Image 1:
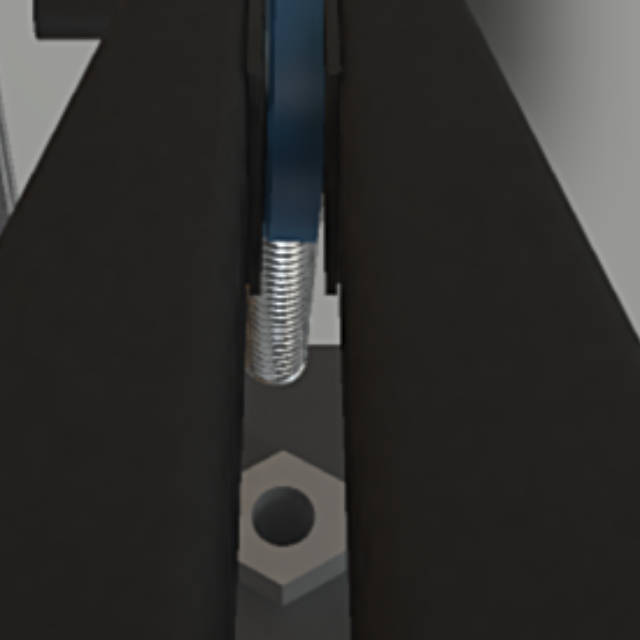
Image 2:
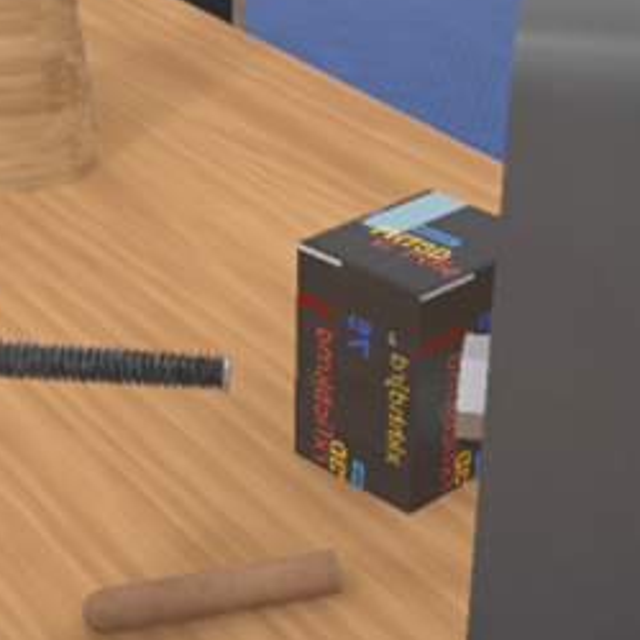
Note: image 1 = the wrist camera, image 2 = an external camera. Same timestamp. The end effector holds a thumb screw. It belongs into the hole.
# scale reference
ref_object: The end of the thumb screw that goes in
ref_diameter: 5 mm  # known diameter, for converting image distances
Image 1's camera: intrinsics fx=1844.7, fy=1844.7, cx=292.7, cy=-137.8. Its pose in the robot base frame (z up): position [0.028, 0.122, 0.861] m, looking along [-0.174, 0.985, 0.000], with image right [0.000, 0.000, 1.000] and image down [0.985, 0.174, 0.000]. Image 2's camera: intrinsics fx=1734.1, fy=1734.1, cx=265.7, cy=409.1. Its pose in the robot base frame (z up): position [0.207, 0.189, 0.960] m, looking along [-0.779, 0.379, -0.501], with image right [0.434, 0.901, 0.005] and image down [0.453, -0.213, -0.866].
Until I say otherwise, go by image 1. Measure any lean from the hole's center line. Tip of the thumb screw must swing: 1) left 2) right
2
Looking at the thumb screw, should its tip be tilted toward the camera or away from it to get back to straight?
toward
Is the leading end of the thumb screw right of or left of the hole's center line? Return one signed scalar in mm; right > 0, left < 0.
-0.6
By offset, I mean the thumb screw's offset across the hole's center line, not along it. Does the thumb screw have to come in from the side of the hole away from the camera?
No
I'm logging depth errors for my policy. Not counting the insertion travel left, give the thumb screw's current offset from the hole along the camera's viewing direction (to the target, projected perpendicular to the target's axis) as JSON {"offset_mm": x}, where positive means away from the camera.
{"offset_mm": -1.4}
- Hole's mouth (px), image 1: (283, 516)
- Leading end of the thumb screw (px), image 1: (274, 356)
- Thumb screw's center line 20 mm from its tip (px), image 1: (282, 229)
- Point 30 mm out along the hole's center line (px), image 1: (281, 323)
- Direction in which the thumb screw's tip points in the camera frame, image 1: [-0.04, 0.63, 0.78]
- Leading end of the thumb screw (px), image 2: (228, 373)
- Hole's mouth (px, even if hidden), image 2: (461, 385)
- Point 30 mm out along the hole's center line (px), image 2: (213, 361)
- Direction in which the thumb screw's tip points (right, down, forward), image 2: [1.00, 0.06, -0.03]
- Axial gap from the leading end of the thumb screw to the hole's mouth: 27.8 mm
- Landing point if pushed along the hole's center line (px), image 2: (459, 395)
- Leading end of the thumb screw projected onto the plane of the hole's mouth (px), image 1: (276, 532)
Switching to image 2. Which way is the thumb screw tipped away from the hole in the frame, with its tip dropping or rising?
rising
